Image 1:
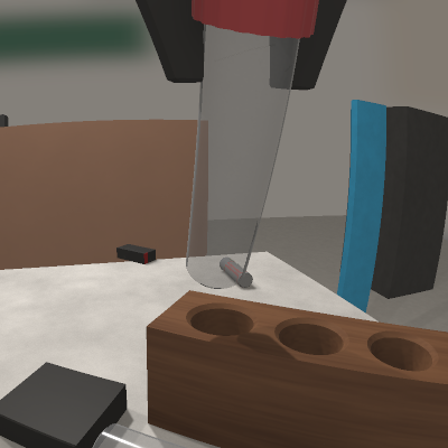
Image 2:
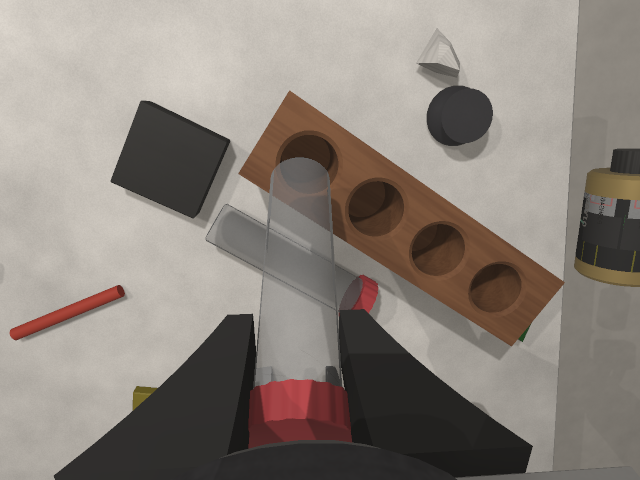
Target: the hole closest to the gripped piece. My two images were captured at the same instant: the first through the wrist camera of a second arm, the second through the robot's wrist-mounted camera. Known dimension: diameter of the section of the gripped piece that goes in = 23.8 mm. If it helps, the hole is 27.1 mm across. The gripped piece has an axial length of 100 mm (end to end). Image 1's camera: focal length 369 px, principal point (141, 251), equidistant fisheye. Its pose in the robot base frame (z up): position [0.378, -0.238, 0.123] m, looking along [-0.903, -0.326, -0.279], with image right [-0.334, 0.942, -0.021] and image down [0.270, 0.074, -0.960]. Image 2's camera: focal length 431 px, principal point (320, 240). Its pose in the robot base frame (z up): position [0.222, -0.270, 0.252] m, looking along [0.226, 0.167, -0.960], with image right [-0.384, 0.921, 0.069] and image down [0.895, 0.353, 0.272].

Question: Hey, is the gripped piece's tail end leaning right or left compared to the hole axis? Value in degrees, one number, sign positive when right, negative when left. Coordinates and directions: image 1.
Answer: 6

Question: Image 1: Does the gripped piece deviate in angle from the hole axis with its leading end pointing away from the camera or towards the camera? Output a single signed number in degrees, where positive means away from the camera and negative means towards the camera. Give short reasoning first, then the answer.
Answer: If it were straight, the gripped piece would be seen about 72° from end-on
It's seen about 41° from end-on
Its tail end leans 72 - 41 = 31° towards the camera, so its leading end points away from the camera
Final answer: 31

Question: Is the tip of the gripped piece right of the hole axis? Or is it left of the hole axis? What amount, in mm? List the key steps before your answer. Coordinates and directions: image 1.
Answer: Leading end at (216, 265), hole at (222, 317)
Gap along the axis ≈ 24.5 mm
Pushed straight in, it lands at (213, 322)
Its miss has a component of 9.1 px left
Scale that way ≈ 2.38 px/mm
Offset = 9.1 / 2.38 = 3.8 mm
Final answer: Left, 3.8 mm

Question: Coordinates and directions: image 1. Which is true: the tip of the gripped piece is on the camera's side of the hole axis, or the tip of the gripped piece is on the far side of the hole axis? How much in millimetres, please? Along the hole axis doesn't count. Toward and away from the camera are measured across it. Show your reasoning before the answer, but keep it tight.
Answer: Leading end at (216, 265), hole at (222, 317)
Gap along the axis ≈ 24.5 mm
Pushed straight in, it lands at (213, 322)
Its miss has a component of 4.8 px towards the camera
Scale that way ≈ 1.07 px/mm
Offset = 4.8 / 1.07 = 4.5 mm
Final answer: Camera's side, 4.5 mm
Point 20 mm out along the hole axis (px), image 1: (225, 273)
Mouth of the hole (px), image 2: (309, 165)
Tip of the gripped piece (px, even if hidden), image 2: (300, 179)
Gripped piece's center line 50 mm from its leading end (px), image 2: (299, 278)
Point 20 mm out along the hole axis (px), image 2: (311, 170)
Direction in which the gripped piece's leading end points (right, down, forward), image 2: [-0.02, -0.74, 0.67]
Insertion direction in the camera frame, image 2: [-0.07, -0.27, 0.96]
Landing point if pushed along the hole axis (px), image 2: (298, 172)
